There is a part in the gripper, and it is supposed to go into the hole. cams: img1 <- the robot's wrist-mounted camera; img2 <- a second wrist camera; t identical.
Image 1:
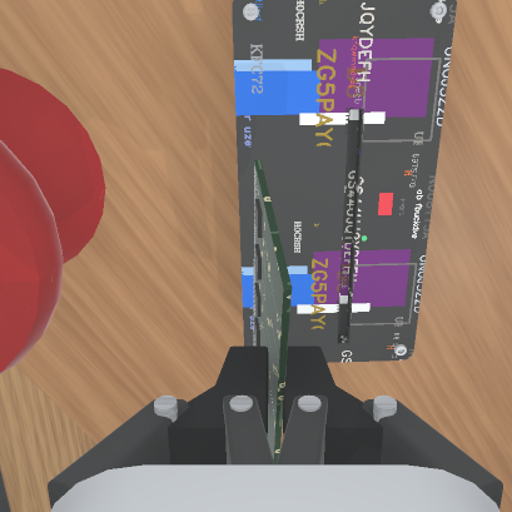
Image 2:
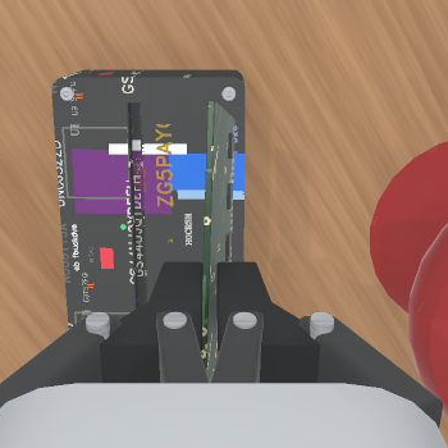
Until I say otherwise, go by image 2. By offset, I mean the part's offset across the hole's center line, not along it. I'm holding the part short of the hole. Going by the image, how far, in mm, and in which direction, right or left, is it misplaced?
31.6 mm, right

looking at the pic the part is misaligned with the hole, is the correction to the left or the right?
to the left

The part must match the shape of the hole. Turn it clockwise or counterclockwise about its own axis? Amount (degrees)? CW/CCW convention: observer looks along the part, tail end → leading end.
0°

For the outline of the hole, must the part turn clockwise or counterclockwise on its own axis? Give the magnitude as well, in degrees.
0°

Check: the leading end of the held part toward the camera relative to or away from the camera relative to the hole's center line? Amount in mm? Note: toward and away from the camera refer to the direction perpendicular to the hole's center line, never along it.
8.1 mm toward

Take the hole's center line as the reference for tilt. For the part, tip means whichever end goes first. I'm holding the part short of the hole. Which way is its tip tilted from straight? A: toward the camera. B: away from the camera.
B

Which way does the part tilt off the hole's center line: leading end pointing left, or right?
Right

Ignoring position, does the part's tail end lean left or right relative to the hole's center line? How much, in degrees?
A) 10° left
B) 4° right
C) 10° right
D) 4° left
A
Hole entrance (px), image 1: (349, 238)
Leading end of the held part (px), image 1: (256, 284)
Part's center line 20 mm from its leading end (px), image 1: (265, 338)
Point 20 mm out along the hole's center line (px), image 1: (359, 265)
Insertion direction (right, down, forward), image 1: [-0.04, -0.40, 0.91]
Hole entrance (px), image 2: (138, 226)
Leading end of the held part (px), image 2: (228, 262)
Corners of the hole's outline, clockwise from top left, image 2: (127, 103), (139, 103), (147, 338), (136, 337)
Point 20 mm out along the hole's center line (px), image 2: (127, 250)
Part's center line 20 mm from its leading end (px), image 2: (219, 274)
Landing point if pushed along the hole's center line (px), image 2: (229, 226)
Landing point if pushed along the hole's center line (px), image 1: (255, 241)

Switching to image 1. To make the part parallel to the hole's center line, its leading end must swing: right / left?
Right
